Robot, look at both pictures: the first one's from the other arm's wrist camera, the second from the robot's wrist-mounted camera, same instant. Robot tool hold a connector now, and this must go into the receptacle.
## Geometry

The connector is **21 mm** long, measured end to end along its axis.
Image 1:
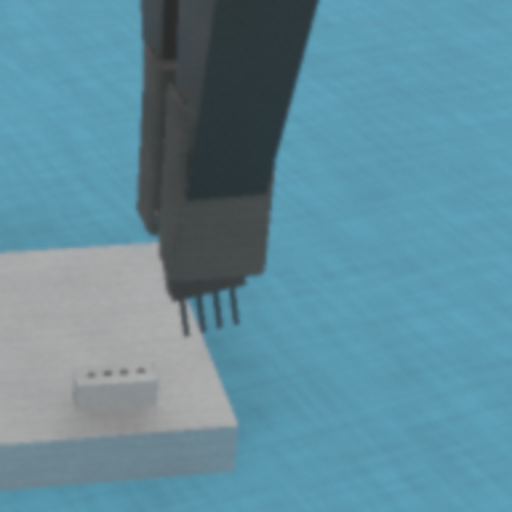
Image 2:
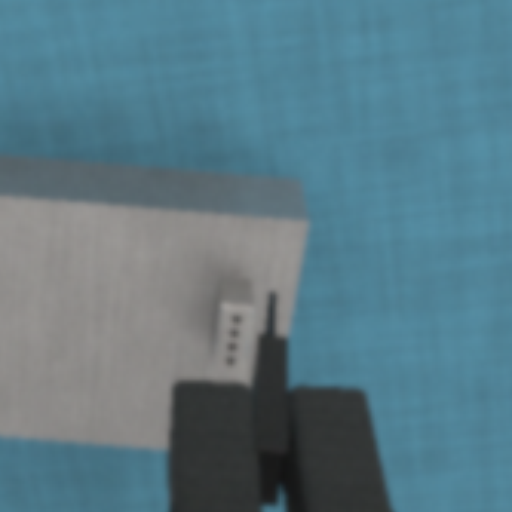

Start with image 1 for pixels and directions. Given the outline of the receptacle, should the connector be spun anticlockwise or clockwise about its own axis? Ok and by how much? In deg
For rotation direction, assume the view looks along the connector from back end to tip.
3° clockwise

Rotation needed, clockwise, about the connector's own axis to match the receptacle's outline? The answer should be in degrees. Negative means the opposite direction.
3

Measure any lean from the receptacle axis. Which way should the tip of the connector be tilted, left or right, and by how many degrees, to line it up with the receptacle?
Left, 10 degrees

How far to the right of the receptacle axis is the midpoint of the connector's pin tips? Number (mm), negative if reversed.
13.8

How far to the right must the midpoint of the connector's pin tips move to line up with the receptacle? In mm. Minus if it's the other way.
-13.8
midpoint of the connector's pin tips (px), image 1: x=211, y=329
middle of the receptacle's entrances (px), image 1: x=115, y=372
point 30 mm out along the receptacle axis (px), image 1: x=123, y=197
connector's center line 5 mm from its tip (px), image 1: x=207, y=299
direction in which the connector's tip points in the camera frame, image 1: [0.16, 0.87, 0.47]
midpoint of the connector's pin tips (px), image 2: x=269, y=313
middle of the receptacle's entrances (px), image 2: x=233, y=341
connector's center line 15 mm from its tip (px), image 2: x=267, y=428
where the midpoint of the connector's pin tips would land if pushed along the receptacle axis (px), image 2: x=263, y=265
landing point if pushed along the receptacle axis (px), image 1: x=207, y=375
